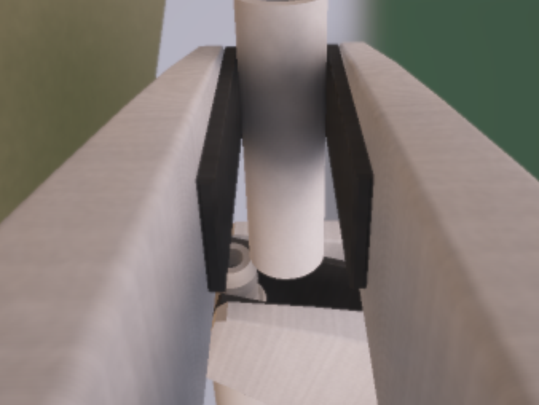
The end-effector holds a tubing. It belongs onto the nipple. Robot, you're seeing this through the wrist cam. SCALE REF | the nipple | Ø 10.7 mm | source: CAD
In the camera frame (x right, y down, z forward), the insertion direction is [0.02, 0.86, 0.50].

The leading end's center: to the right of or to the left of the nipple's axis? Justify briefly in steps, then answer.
Leading end at (286, 252), nipple at (230, 257)
Gap along the axis ≈ 0.8 mm
Pushed straight on, it lands at (286, 255)
Its miss has a component of 56.3 px to the right
Scale that way ≈ 4.92 px/mm
Offset = 56.3 / 4.92 = 11.4 mm
So: Right
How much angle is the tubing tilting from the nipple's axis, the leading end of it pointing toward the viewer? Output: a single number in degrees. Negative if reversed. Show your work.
Leading end at (286, 252)
50 mm back along its center line: (280, 16)
If it were straight, that would be at (281, 21)
The difference has a component of 6.0 px away from the viewer
At about 2.36 px/mm, that's 6.0 / 2.36 = 2.5 mm
Its back end leans asin(2.5 / 50) = 3° that way, so its leading end points toward the viewer
So: 3
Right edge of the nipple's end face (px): (250, 256)
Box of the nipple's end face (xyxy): [209, 243, 250, 273]
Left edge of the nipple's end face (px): (209, 259)
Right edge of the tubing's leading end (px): (323, 250)
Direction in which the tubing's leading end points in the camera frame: [0.02, 0.89, 0.46]
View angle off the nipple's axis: 45 degrees
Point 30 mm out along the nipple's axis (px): (218, 134)
